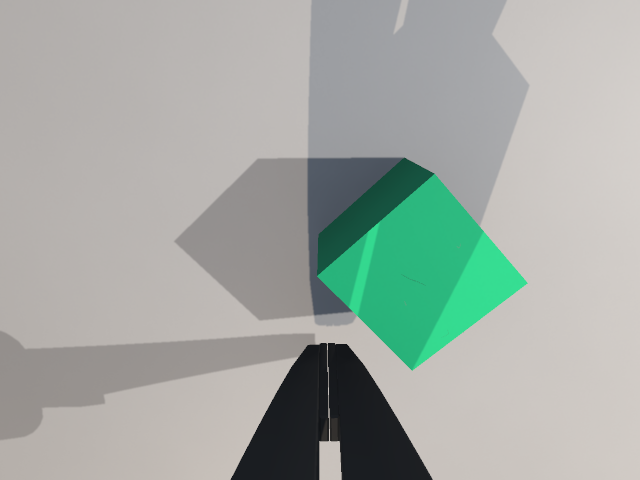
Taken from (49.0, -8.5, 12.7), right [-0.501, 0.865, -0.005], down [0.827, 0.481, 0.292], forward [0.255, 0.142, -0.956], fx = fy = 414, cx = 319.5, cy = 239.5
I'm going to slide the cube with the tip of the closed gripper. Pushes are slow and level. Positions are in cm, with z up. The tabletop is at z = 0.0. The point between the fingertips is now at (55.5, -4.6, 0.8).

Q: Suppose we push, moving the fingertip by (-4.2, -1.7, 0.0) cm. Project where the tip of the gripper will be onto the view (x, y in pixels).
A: (349, 220)

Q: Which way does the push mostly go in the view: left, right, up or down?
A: up

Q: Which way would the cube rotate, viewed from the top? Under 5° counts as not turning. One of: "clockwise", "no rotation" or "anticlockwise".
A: clockwise

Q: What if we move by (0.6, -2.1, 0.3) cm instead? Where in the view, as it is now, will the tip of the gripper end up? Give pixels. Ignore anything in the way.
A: (263, 343)

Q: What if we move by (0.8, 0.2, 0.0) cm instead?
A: (321, 375)

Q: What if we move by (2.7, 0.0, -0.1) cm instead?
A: (288, 408)
